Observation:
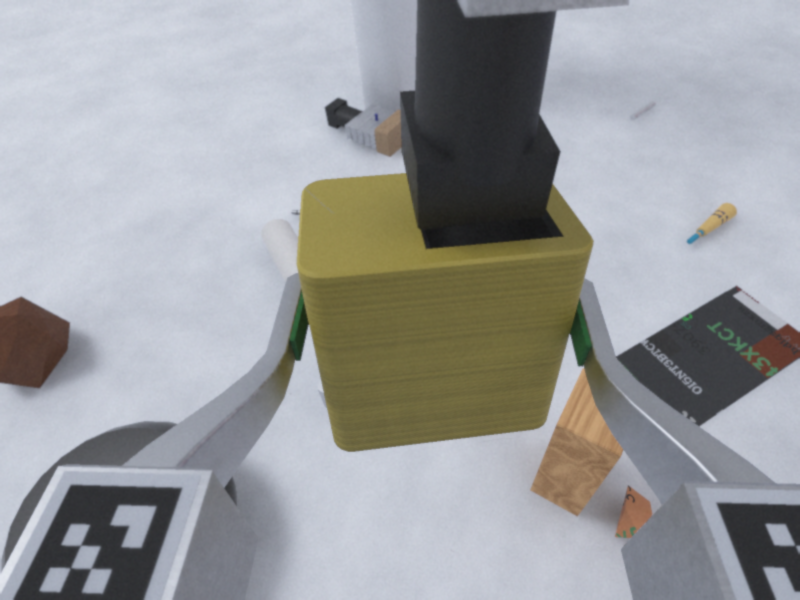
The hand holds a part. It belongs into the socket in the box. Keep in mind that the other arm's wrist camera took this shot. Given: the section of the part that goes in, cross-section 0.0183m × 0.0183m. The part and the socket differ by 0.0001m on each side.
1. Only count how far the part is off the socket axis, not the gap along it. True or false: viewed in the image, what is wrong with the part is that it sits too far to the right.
False

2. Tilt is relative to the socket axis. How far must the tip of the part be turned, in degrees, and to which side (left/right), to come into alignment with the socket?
2 degrees, right

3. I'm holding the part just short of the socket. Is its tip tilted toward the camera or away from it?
Away from the camera.
